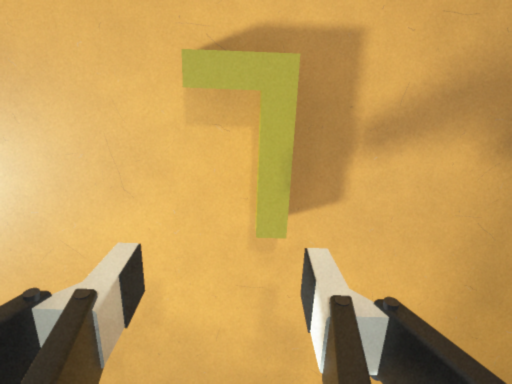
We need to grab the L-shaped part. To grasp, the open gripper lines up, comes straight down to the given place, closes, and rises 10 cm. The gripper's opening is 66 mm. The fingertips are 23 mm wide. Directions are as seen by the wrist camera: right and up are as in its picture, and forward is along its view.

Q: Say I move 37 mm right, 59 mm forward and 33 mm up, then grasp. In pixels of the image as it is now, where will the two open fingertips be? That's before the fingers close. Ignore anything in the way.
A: [238, 189] and [351, 192]

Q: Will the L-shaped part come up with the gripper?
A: Yes.

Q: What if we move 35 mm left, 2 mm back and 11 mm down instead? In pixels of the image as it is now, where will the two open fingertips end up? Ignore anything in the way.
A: [56, 296] and [218, 300]

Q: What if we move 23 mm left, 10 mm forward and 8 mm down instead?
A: [99, 281] and [248, 285]

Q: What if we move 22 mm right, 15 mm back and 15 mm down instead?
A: [188, 317] and [366, 321]

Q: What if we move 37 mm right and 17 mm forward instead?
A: [235, 259] and [377, 263]

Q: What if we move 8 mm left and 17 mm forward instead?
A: [138, 259] and [281, 263]

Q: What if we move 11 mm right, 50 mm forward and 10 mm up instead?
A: [192, 230] and [310, 234]

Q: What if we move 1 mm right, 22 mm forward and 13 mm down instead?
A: [159, 283] and [297, 287]
